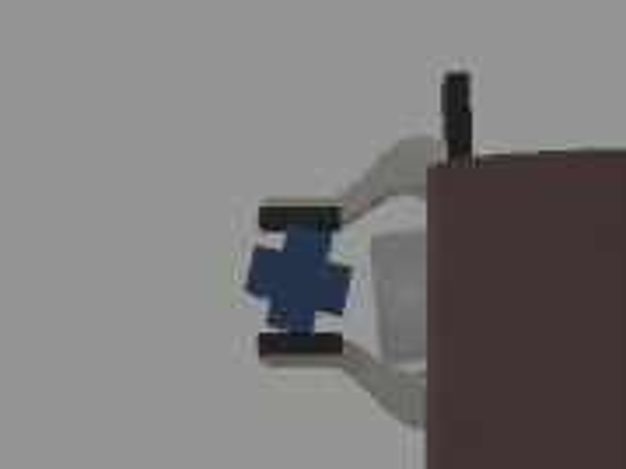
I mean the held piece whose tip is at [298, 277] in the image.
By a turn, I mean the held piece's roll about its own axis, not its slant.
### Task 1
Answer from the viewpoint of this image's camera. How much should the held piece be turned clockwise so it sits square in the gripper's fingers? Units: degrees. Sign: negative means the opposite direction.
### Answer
-13.2
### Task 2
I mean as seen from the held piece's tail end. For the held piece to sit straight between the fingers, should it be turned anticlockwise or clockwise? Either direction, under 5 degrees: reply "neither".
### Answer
clockwise
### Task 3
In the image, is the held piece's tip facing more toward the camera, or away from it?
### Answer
toward
